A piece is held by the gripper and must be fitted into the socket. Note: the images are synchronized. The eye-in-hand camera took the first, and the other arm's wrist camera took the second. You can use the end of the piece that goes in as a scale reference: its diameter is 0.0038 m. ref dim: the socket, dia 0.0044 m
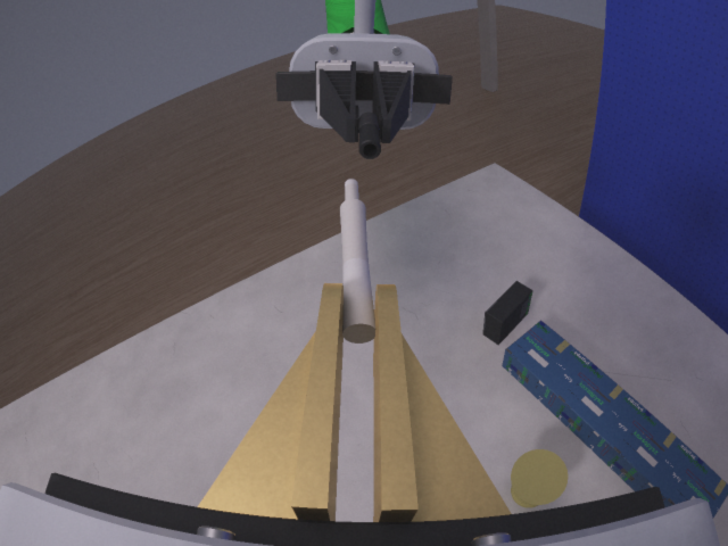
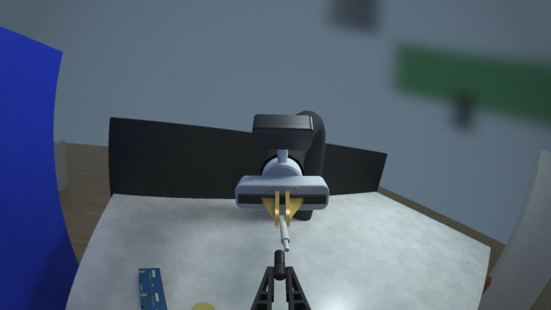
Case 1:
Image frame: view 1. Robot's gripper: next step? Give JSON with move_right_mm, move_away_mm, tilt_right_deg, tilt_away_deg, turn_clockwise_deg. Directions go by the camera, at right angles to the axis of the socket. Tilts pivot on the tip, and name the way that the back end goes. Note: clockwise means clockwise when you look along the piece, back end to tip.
{"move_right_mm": 5.8, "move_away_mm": -5.7, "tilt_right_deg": -2, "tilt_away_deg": -2, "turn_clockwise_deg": 0}
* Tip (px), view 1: [351, 183]
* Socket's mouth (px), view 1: [370, 150]
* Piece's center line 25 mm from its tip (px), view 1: [354, 240]
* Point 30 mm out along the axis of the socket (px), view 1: [373, 205]
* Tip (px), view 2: [286, 250]
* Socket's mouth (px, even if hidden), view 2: [279, 253]
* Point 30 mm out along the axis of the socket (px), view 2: [279, 230]
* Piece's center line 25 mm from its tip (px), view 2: [284, 233]
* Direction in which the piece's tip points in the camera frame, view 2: [0.04, 0.16, -0.99]
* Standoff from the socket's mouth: 10.6 mm
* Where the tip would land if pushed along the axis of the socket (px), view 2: [287, 259]
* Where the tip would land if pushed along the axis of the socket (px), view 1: [351, 166]
